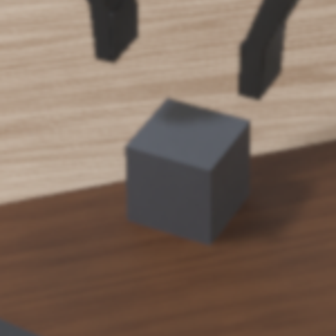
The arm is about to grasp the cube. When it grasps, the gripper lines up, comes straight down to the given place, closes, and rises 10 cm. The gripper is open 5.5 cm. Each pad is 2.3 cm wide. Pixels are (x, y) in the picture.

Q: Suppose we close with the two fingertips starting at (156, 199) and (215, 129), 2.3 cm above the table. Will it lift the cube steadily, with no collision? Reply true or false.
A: true
